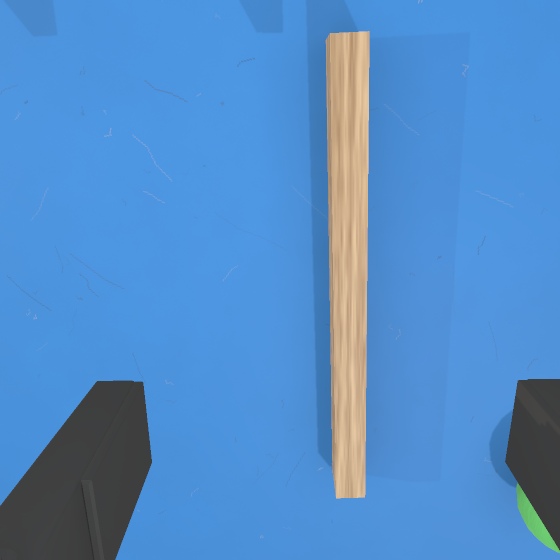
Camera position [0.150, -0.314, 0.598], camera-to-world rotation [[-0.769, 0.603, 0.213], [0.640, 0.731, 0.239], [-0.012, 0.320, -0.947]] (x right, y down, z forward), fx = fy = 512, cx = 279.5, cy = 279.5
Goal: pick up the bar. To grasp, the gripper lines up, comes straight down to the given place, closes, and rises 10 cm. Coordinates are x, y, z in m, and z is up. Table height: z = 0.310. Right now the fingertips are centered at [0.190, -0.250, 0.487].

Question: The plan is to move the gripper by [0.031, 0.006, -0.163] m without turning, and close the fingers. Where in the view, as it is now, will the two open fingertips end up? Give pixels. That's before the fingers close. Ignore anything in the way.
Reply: [190, 292] and [350, 291]

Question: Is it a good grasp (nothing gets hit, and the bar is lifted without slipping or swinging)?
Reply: No

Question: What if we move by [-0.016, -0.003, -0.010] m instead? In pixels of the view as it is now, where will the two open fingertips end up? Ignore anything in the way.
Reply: [191, 360] and [540, 359]

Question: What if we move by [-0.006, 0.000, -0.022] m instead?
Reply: [182, 367] and [498, 365]

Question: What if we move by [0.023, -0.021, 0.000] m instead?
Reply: [24, 418] and [385, 417]

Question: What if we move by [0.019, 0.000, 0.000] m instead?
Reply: [95, 462] and [445, 462]
